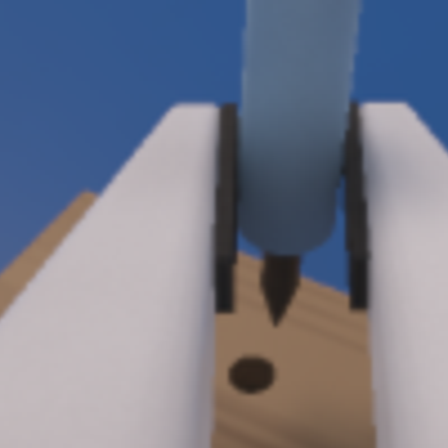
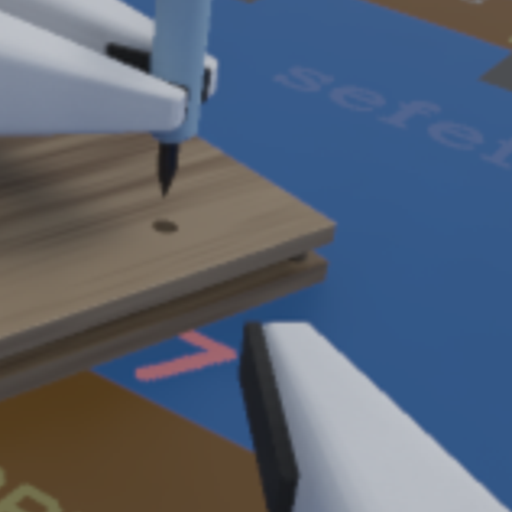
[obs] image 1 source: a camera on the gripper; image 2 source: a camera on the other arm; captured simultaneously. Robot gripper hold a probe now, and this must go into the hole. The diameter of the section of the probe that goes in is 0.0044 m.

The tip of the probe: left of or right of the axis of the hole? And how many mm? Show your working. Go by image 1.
Tip at (276, 324), hole at (252, 374)
Gap along the axis ≈ 8.7 mm
Pushed straight in, it lands at (275, 374)
Its miss has a component of 23.4 px right
Scale that way ≈ 8.39 px/mm
Offset = 23.4 / 8.39 = 2.8 mm
Answer: 2.8 mm right

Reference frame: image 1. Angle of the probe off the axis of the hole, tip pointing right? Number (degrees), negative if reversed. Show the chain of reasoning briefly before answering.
Tip at (276, 324)
30 mm back along its center line: (293, 123)
If it were straight, that would be at (278, 122)
The difference has a component of 14.3 px right
At about 9.79 px/mm, that's 14.3 / 9.79 = 1.5 mm
Its top leans asin(1.5 / 30) = 3° that way, so its tip points left
Answer: -3

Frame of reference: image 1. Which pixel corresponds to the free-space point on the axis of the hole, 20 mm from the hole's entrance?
(251, 253)

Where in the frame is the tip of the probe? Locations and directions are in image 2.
(164, 196)

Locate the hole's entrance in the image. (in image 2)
(164, 226)

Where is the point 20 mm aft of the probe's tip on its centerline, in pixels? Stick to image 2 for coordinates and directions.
(172, 113)

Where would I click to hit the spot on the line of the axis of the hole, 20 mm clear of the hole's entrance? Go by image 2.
(174, 144)

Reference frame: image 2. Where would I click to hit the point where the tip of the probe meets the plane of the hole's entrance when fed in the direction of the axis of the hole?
(159, 232)
